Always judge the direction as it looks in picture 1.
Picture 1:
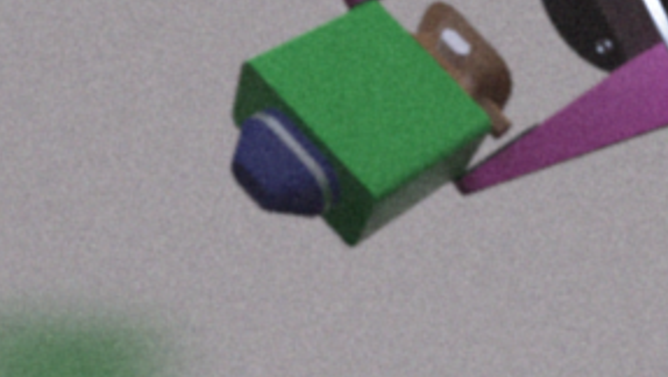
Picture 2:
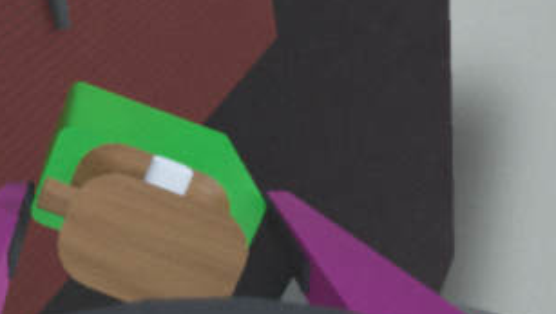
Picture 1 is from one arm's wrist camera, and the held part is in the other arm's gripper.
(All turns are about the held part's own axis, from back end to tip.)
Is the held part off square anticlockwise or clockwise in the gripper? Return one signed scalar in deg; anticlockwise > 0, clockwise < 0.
20
